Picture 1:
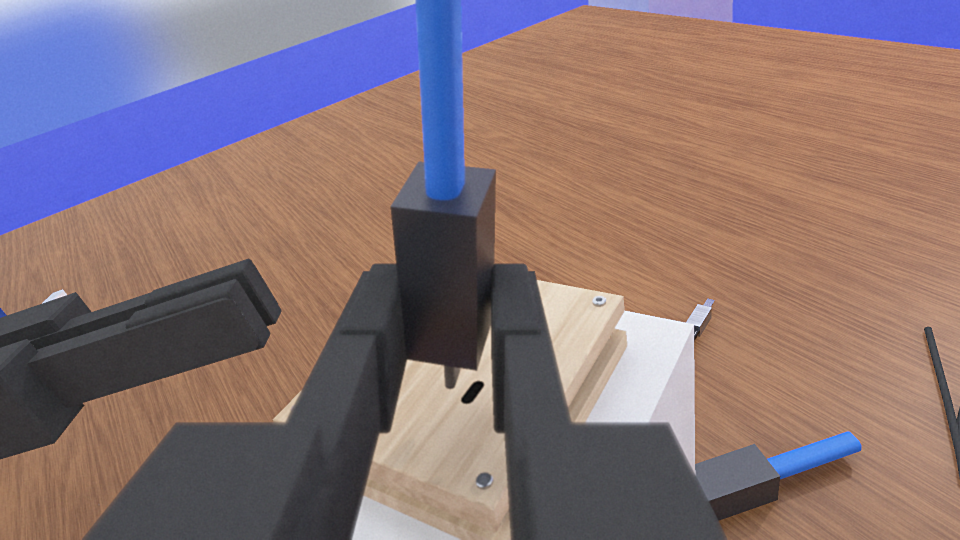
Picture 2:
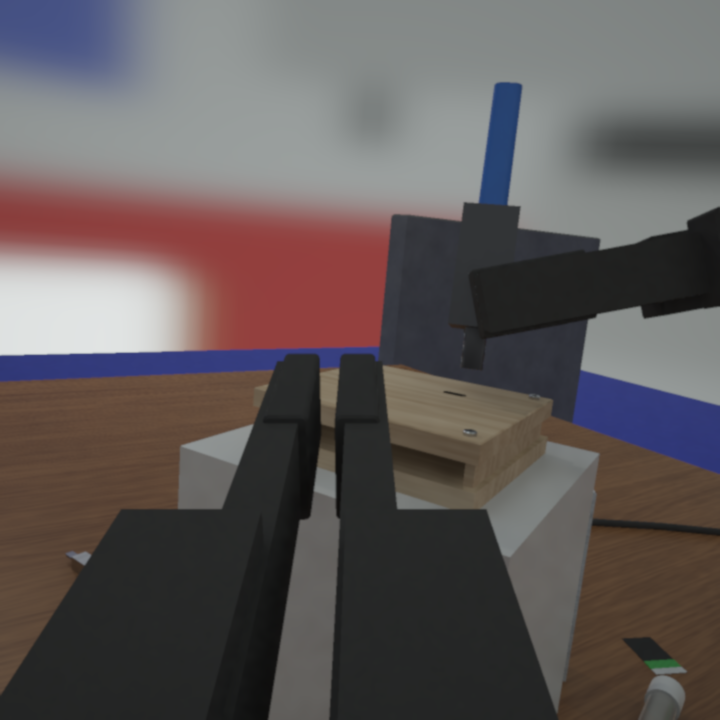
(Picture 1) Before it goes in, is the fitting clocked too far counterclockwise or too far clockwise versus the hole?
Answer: counterclockwise
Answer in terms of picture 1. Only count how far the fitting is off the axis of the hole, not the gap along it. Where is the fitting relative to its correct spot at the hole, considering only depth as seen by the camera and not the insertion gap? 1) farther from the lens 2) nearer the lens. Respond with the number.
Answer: 2
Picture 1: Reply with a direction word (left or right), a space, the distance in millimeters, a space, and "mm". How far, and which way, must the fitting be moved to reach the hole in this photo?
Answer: right 4.1 mm
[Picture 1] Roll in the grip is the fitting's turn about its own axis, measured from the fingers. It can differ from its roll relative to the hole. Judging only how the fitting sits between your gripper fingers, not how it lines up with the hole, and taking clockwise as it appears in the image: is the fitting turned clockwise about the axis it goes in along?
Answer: Yes
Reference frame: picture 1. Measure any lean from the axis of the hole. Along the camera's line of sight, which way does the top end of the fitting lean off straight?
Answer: Toward the camera
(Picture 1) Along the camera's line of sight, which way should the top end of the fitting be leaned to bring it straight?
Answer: Away from the camera
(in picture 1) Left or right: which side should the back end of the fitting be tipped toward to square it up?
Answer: Left
